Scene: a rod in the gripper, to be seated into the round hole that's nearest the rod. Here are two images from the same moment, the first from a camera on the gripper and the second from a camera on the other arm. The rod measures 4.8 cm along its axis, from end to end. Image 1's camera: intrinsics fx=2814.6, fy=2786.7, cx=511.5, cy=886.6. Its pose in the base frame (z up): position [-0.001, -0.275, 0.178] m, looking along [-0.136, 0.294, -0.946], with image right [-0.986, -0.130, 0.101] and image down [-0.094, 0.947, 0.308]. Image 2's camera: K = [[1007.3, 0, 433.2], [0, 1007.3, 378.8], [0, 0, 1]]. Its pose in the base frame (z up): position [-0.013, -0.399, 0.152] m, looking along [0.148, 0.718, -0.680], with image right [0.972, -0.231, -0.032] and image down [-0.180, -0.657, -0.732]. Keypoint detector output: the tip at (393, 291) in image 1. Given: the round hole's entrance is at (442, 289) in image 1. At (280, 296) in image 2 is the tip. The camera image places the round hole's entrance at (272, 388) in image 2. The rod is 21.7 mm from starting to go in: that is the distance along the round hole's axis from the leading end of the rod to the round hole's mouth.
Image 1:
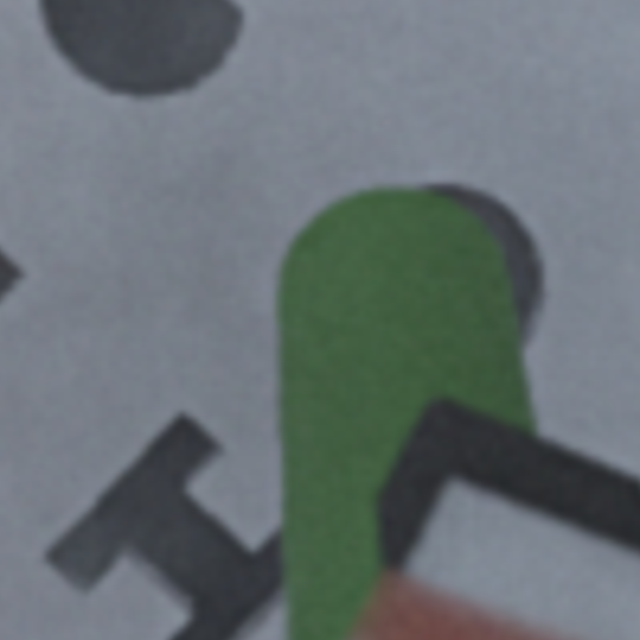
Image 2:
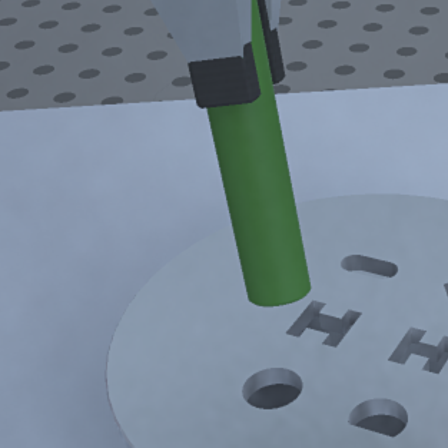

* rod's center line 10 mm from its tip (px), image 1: (403, 388)
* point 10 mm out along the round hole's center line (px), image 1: (458, 309)
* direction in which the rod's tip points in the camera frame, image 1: [-0.08, -0.59, 0.80]
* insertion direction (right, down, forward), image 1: [-0.10, -0.31, 0.95]
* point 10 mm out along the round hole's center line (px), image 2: (264, 346)
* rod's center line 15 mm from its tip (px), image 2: (262, 209)
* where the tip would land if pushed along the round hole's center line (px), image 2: (296, 389)
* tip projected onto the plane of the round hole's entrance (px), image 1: (368, 248)

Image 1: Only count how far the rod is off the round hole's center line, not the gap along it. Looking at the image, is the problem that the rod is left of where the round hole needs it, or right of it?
It's left of it.

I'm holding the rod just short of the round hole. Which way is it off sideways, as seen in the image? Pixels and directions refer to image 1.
Left.

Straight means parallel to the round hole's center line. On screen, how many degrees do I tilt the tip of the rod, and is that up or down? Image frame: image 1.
18.3°, down

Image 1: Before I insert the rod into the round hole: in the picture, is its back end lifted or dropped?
Dropped

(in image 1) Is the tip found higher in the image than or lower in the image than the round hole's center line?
higher

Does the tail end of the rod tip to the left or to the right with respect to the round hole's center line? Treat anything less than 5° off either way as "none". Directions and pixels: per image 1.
none

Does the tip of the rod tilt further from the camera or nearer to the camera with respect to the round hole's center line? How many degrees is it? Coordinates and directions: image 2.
18.2° nearer

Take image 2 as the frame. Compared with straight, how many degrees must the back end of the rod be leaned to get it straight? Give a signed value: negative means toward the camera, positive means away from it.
-18.2°
